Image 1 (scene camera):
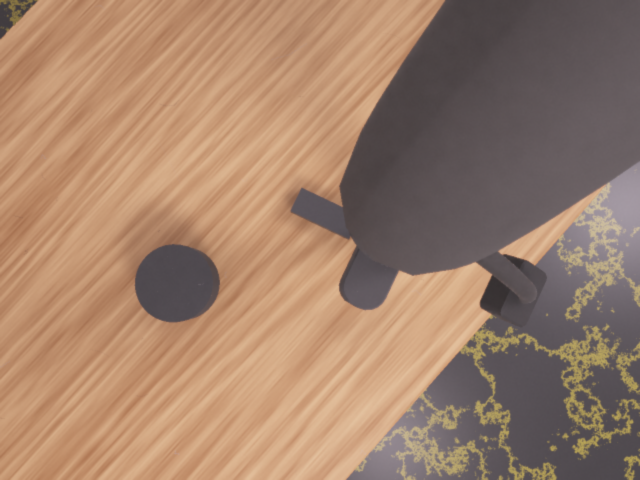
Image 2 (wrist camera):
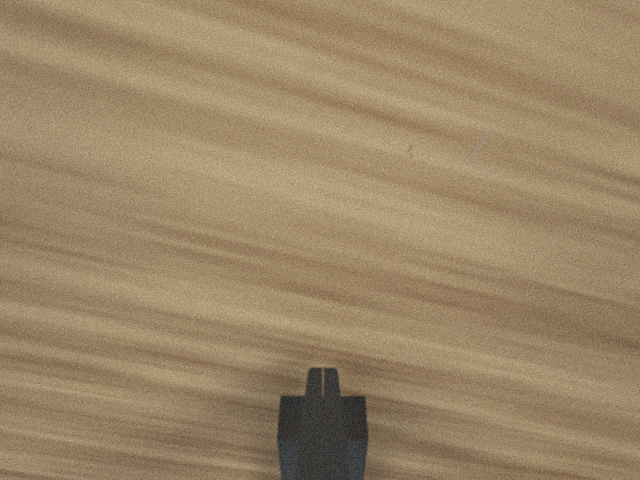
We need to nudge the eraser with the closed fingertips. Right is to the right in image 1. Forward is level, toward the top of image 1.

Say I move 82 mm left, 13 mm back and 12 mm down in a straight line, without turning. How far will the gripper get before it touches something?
About 15 mm
